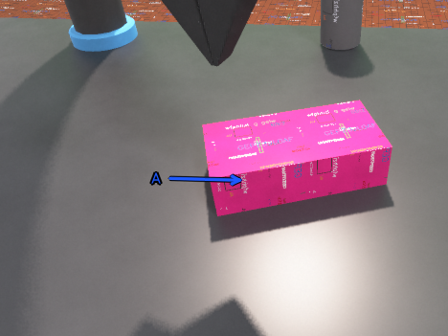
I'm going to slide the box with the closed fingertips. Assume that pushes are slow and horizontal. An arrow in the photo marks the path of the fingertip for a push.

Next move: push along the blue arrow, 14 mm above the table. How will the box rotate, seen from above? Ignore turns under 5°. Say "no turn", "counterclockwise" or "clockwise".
counterclockwise

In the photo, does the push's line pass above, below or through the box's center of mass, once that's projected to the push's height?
Below it

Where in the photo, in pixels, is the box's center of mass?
(293, 154)

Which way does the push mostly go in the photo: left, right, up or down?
right

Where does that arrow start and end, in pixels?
From (170, 178) to (239, 180)
